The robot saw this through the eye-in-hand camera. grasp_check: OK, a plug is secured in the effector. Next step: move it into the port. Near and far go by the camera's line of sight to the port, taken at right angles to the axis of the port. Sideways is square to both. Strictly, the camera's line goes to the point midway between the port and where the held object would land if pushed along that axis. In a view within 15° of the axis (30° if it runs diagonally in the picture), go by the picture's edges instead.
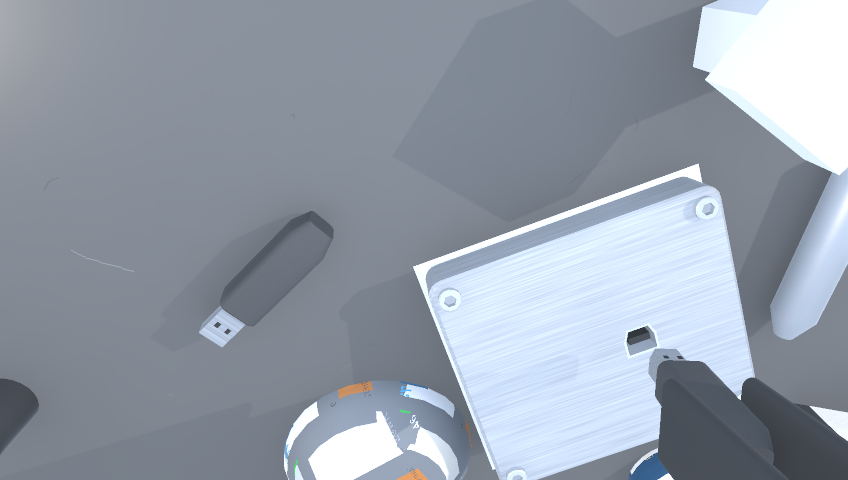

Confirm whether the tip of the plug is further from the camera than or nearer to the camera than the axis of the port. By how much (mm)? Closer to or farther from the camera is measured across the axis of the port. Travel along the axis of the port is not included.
0.2 mm nearer
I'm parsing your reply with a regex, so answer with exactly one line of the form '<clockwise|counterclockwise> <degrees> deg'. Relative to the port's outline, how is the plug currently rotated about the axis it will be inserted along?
clockwise 20 deg
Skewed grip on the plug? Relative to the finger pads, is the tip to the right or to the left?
Right
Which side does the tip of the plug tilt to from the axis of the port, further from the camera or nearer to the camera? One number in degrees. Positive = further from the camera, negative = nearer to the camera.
9
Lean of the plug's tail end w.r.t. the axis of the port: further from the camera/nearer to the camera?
Nearer
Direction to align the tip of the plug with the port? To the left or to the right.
Left
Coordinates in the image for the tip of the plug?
(664, 360)
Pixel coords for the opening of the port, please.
(640, 340)
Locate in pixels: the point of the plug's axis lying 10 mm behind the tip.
(677, 377)
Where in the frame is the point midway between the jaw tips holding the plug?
(708, 420)
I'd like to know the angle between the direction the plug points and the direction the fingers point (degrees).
6
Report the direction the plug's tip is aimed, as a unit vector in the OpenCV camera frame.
[0.08, -0.22, 0.97]
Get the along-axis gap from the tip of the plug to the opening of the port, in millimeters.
13.5
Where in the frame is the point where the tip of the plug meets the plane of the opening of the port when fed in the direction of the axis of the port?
(642, 337)
